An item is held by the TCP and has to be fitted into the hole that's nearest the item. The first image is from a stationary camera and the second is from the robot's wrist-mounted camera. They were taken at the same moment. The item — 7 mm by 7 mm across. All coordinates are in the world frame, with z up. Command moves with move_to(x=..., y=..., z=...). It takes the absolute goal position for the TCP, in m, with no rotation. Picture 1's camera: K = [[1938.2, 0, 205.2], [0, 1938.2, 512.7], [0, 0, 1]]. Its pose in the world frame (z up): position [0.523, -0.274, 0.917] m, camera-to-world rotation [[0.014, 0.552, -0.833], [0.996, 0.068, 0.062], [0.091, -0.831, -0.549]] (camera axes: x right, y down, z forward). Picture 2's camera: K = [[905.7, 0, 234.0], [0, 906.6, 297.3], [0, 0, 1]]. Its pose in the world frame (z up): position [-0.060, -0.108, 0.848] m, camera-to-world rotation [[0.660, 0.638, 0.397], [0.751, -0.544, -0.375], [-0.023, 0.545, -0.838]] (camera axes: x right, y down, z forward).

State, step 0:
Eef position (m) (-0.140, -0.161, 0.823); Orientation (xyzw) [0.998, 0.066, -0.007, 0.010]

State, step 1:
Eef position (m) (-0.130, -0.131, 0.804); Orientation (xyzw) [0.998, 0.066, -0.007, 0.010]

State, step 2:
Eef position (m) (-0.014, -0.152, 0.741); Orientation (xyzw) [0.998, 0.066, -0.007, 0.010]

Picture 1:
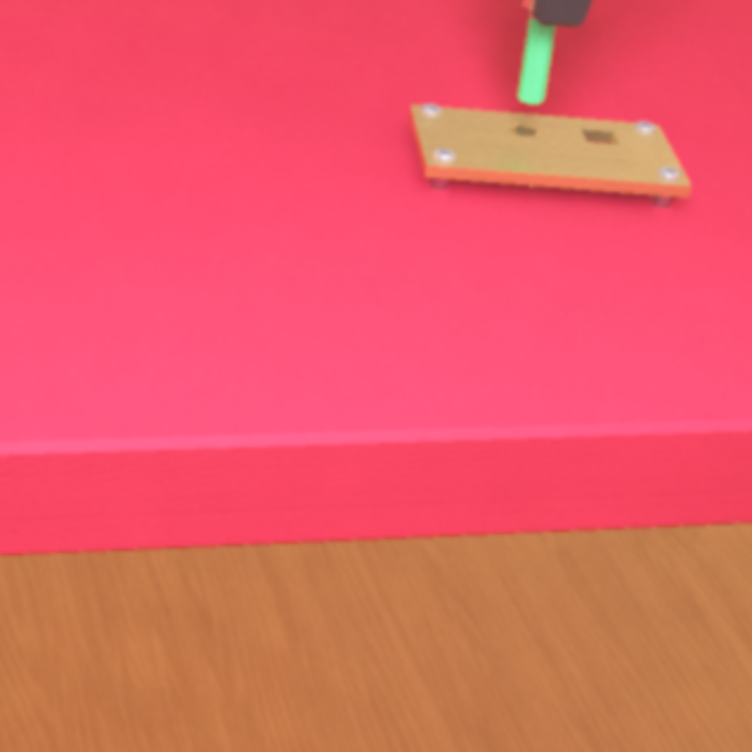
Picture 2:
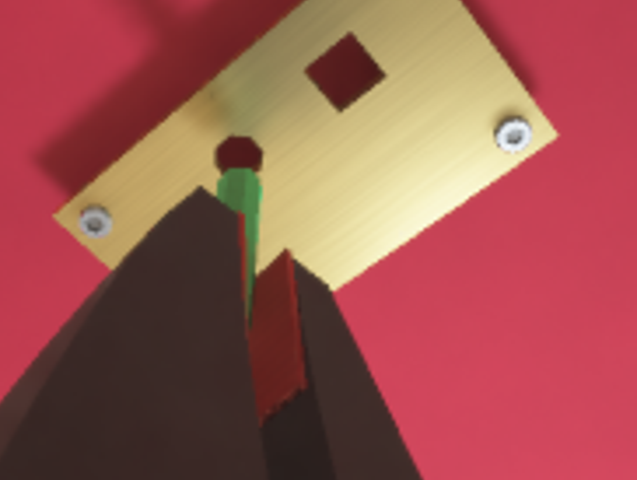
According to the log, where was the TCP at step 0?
(-0.140, -0.161, 0.823)

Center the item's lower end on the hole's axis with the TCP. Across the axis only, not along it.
move_to(x=-0.015, y=-0.152, z=0.741)
